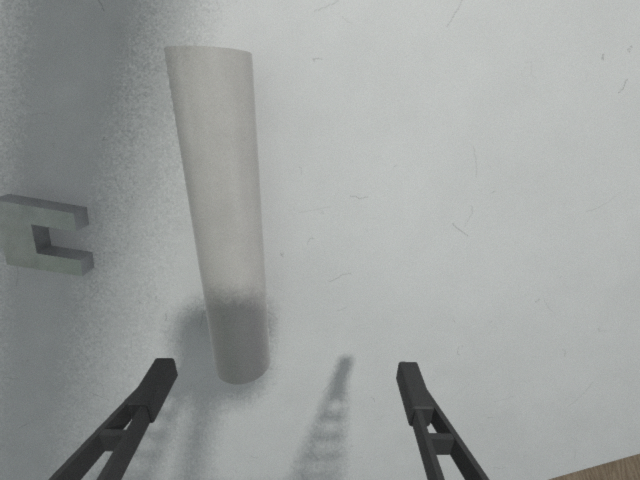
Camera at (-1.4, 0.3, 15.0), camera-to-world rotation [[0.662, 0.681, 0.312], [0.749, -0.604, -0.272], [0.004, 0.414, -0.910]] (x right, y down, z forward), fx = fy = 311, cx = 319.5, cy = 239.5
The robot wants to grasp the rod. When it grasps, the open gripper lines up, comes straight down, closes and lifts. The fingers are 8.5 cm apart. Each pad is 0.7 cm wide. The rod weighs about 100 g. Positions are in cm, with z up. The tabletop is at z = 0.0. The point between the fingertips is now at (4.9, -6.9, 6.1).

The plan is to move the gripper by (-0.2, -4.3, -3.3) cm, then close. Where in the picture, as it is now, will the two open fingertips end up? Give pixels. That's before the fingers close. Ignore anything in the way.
(147, 355) and (312, 358)

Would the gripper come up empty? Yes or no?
Yes

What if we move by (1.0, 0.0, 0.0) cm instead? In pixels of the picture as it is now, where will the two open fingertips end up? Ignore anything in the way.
(197, 381) and (411, 384)

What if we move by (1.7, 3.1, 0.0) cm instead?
(263, 351) and (488, 354)

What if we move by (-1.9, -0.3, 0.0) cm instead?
(129, 341) and (359, 345)
